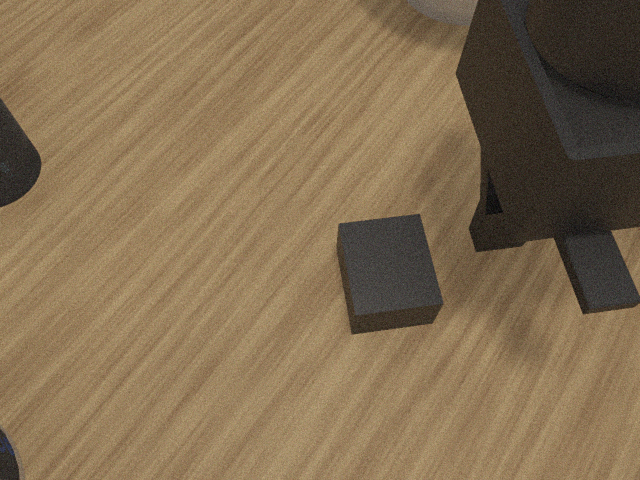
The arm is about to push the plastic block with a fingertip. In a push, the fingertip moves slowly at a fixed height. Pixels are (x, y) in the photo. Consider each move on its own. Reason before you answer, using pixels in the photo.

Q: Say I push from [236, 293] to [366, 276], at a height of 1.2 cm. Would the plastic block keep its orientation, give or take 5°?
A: Center of mass: [385, 274]
The line of the push goes through the center of mass.
That leaves almost no lever to turn it.
Answer: Yes.

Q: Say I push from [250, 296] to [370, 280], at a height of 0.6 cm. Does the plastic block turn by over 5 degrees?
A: Center of mass: [385, 274]
The line of the push goes through the center of mass.
That leaves almost no lever to turn it.
Answer: No
